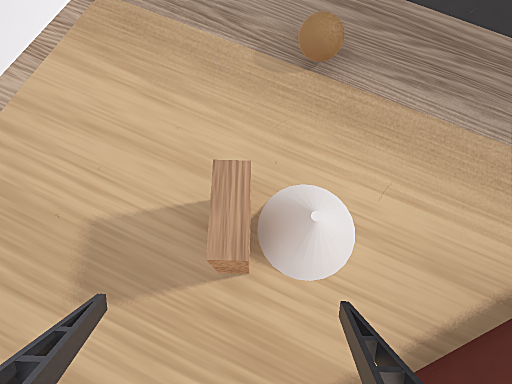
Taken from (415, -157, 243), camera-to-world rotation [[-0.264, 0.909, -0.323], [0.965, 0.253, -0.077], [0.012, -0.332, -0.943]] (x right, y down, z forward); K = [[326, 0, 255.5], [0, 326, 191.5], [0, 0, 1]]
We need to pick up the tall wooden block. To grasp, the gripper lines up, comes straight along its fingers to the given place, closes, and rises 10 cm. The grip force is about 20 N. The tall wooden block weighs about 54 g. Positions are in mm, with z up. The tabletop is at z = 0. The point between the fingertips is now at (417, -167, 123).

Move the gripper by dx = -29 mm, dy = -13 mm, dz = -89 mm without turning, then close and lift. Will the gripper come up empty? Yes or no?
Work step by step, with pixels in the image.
Open fingertips: (165, 252) and (292, 256)
Their height above the table: 34 mm
Way in: clear.
The fingers overlap it by 20 mm from their tips.
Width at the pads: 21 mm
Once gripped, the pads press on it head-on.
Weight: about 54 g
Center of mass: (233, 222)
The pads can hold that.
Answer: No
